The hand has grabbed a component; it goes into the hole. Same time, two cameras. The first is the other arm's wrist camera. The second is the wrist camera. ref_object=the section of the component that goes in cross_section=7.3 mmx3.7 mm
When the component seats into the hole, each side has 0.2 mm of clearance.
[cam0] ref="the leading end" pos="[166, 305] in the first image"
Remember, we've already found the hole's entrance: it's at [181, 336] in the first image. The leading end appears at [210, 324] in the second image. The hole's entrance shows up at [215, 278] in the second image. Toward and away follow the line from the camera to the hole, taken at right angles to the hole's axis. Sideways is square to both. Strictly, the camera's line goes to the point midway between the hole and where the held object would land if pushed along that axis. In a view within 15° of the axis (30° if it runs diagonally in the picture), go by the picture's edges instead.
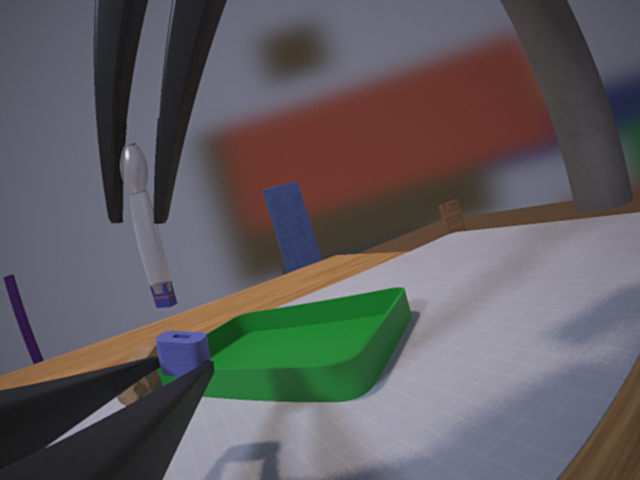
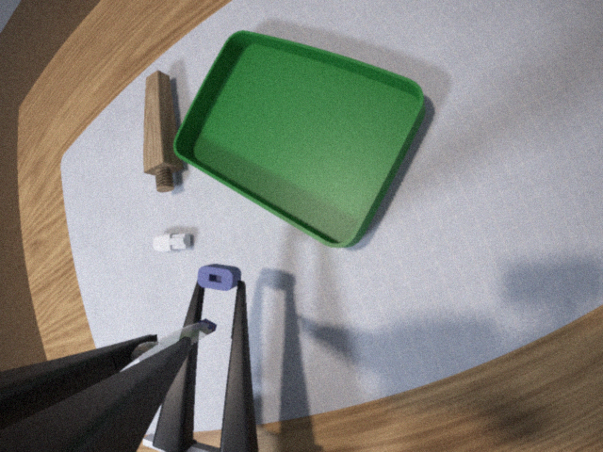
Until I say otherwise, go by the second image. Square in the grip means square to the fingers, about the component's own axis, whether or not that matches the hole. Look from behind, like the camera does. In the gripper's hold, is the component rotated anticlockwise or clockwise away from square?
It's rotated clockwise by 23 degrees.
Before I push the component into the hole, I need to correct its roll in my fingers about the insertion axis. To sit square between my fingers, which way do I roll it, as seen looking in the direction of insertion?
Counterclockwise
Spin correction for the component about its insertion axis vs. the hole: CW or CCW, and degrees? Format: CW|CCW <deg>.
CCW 15
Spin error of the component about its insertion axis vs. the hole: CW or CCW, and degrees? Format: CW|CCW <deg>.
CW 15
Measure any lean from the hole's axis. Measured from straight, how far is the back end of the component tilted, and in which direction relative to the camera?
9°, away from the camera
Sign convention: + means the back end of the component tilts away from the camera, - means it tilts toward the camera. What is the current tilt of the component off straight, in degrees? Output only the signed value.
+9
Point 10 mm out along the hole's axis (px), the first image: [178, 313]
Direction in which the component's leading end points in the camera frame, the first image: [0.21, 0.97, 0.14]
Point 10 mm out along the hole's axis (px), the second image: [208, 280]
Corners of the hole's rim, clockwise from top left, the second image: [209, 273], [221, 275], [221, 283], [208, 281]
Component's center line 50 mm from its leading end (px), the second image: [145, 355]
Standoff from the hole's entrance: 19.2 mm
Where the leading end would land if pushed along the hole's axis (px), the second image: [223, 316]
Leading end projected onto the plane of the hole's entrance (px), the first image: [174, 357]
